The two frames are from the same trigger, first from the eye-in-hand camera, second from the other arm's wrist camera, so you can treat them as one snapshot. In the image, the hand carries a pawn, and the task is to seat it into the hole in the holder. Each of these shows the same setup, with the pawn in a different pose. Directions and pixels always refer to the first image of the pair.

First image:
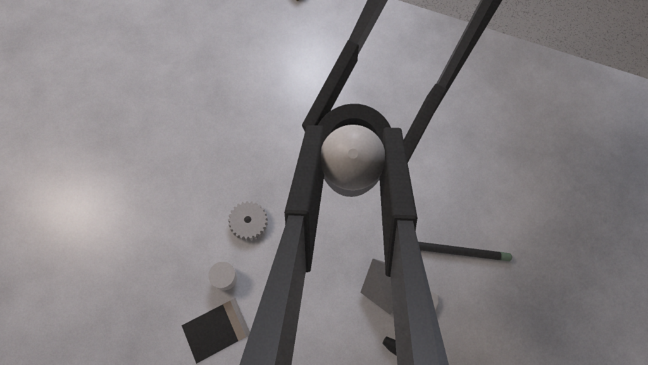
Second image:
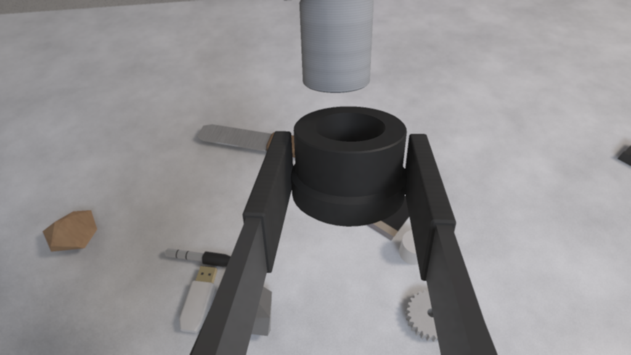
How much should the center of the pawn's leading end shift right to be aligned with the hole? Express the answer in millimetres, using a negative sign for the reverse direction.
1.1
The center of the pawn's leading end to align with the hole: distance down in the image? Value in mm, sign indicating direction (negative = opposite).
-11.3
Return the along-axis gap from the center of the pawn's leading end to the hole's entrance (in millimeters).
9.6 mm

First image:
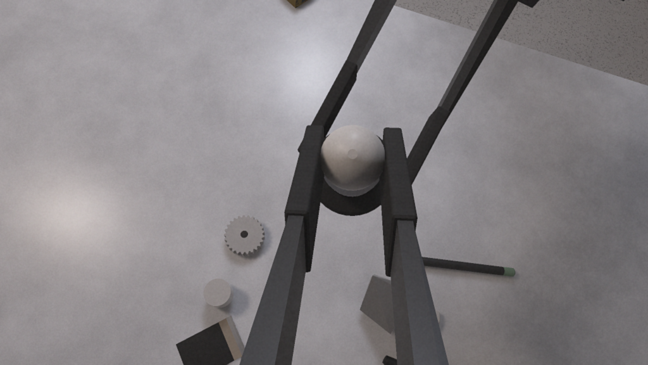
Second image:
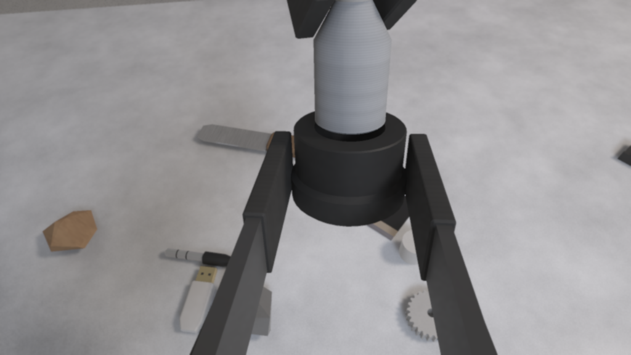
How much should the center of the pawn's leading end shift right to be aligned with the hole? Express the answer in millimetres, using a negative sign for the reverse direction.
0.0
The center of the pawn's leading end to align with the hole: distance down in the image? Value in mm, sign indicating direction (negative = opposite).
0.0
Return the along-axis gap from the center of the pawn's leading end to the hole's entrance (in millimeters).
1.8 mm

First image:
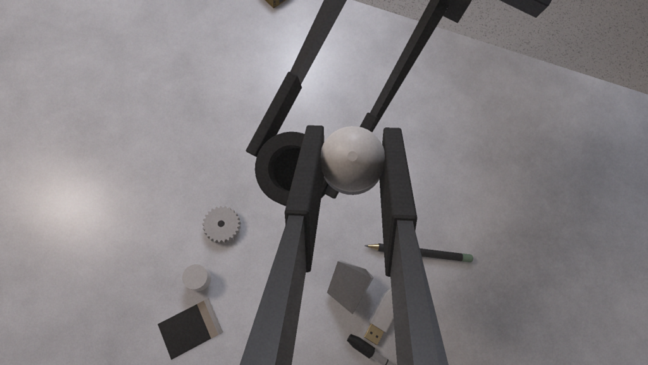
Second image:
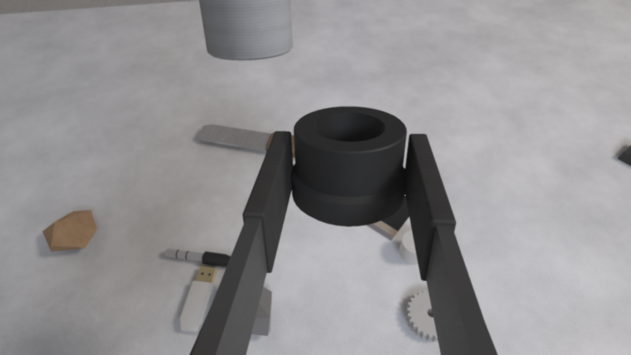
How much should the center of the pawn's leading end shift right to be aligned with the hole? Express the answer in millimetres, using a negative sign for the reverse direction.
-26.5
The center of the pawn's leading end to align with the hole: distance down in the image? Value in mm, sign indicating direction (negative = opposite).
-1.3
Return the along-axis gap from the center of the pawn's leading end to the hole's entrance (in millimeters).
24.1 mm
